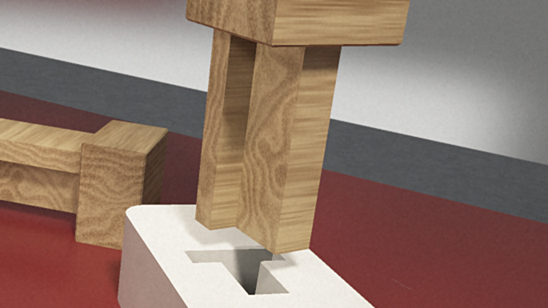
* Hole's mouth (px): (249, 268)
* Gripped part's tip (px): (262, 232)
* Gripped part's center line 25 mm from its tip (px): (269, 176)
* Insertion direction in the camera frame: [-0.11, 0.93, 0.36]
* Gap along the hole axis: 11.2 mm
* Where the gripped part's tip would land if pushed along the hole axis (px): (258, 256)
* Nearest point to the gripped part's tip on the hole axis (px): (253, 243)
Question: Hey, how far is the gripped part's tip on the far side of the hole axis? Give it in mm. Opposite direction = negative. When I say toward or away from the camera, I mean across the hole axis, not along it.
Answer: 14.5
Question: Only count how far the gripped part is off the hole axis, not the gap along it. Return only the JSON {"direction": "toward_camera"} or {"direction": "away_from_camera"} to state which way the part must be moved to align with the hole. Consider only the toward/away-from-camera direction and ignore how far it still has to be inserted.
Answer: {"direction": "toward_camera"}
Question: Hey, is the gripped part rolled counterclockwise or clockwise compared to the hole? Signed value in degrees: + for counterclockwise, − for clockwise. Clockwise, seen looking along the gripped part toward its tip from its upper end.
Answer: 11.0
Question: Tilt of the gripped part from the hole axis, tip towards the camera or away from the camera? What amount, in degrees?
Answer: 1.4° away
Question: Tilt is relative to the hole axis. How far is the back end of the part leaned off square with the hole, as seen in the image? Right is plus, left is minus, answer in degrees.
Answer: -1.6°
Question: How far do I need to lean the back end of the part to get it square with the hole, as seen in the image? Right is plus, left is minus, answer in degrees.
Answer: 1.6°
